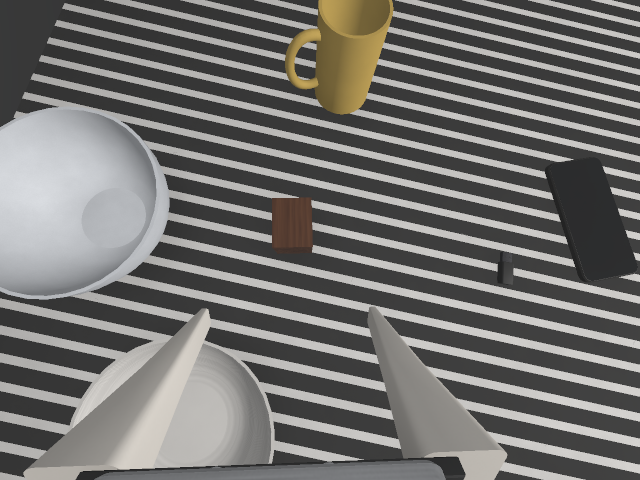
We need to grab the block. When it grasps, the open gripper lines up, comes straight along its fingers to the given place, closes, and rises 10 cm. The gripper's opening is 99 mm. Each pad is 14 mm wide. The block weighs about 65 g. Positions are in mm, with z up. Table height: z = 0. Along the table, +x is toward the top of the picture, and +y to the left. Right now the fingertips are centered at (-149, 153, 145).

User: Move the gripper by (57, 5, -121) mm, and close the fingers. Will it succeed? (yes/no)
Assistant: yes

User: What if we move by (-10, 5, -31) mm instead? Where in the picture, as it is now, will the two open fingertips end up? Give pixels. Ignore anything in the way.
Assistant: (215, 325) and (352, 323)
